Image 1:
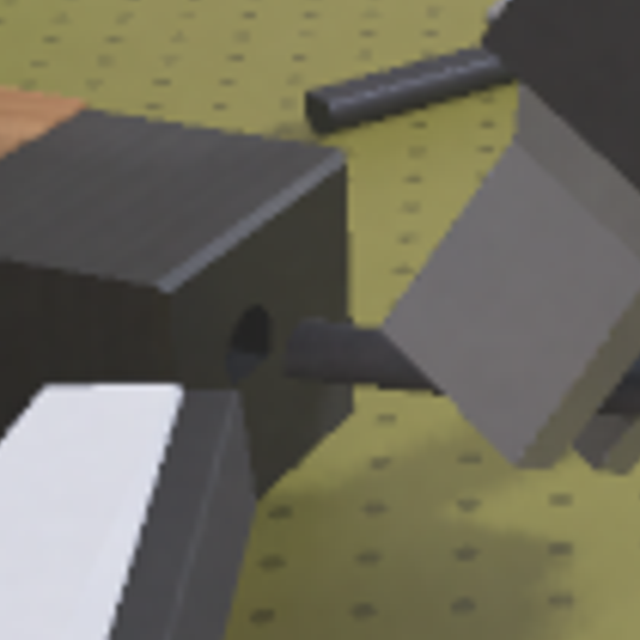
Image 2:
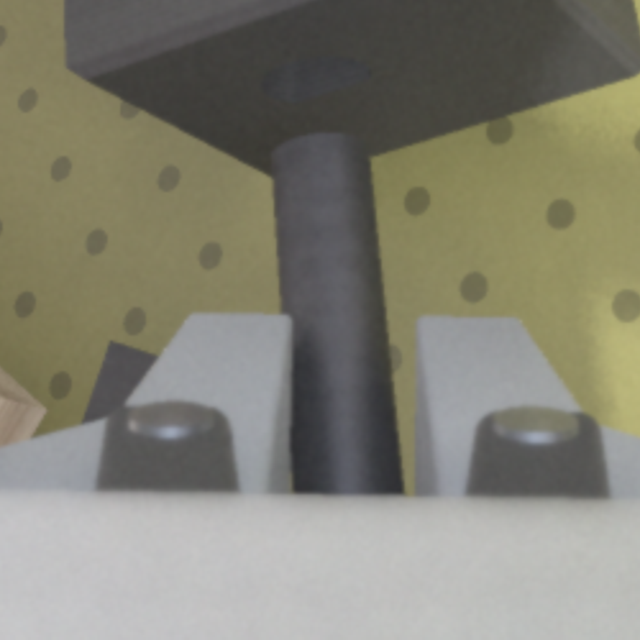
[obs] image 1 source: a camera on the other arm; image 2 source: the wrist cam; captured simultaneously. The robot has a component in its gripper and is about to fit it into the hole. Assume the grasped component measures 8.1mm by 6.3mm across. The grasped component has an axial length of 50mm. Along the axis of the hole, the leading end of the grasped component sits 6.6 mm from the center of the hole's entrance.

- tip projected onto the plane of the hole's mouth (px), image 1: [248, 347]
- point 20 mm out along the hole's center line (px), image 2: [341, 318]
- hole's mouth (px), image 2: [316, 80]
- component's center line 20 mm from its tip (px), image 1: [474, 376]
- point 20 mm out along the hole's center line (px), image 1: [418, 378]
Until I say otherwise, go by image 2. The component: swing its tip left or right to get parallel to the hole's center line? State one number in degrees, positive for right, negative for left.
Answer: -1
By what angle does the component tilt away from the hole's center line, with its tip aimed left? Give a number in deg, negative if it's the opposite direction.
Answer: -1
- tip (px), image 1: [303, 357]
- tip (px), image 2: [320, 155]
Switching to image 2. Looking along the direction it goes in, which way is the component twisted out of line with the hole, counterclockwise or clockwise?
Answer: It's twisted 29° clockwise out of line.
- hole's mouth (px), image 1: [249, 347]
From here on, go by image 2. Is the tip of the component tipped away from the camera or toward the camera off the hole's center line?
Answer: away
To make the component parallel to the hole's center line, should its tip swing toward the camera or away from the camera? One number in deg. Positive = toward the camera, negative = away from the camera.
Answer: 4
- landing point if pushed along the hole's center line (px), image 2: [312, 81]
